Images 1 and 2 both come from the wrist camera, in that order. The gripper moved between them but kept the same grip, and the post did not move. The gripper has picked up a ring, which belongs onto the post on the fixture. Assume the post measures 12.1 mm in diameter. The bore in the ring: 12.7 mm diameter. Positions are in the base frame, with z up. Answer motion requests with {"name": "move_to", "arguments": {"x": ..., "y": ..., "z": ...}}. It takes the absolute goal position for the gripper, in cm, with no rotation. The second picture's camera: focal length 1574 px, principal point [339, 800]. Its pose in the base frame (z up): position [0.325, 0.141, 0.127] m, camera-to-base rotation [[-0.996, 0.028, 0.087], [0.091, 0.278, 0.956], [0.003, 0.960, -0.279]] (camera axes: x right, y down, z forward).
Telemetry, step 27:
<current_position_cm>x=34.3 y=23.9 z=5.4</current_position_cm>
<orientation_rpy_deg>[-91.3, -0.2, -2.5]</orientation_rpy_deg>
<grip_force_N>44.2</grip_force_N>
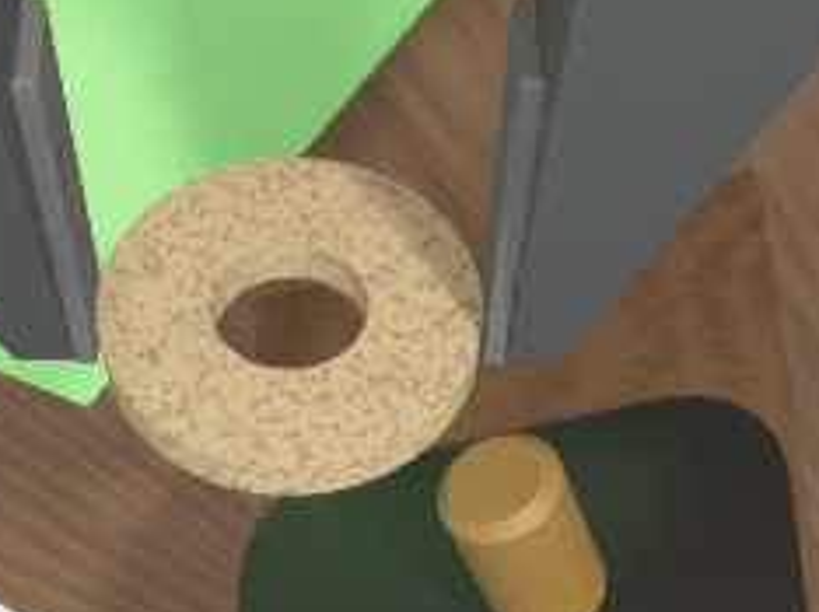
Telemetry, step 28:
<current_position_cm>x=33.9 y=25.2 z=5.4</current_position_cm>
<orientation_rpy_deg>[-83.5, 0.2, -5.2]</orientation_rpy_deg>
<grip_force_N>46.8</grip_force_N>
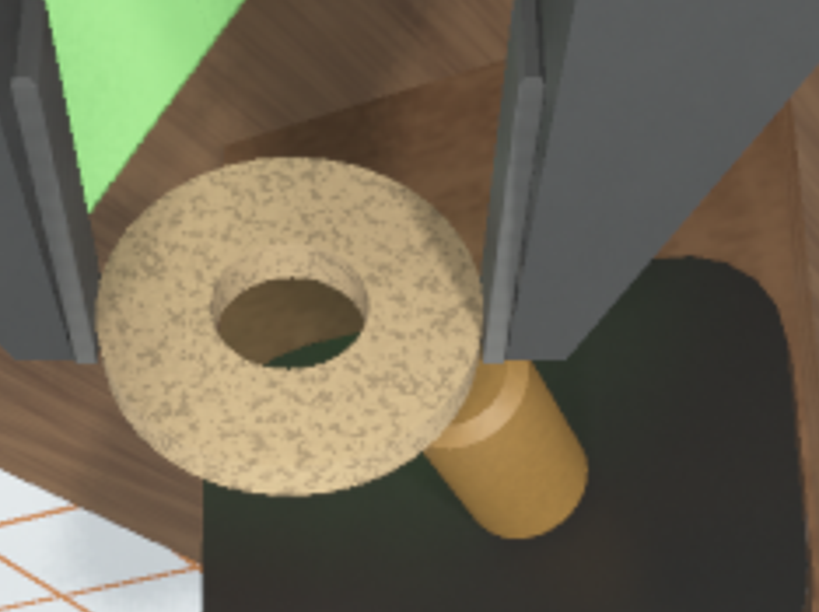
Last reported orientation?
[-83.5, 0.2, -5.2]
